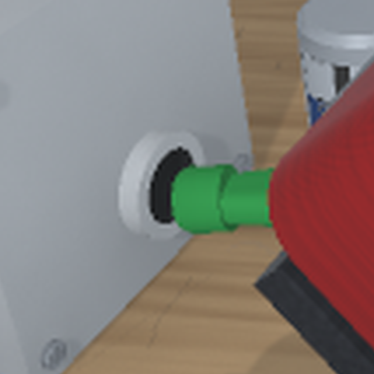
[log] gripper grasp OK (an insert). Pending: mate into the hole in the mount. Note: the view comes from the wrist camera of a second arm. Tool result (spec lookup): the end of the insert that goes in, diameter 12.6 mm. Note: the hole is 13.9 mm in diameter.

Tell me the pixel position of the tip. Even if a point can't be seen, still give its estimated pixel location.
(184, 200)

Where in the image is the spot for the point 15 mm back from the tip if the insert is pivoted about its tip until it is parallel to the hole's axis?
(253, 218)

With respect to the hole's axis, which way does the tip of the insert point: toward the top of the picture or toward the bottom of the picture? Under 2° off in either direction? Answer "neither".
Down

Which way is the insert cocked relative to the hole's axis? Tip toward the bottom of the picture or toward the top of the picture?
Down

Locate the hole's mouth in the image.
(172, 185)

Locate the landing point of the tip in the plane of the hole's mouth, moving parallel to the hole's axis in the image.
(166, 195)

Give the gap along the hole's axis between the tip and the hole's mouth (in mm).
4.0 mm

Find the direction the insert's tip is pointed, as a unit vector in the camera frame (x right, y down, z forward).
[-0.98, 0.05, 0.19]

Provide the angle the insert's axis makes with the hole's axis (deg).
17°

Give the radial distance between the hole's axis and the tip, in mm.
2.4 mm
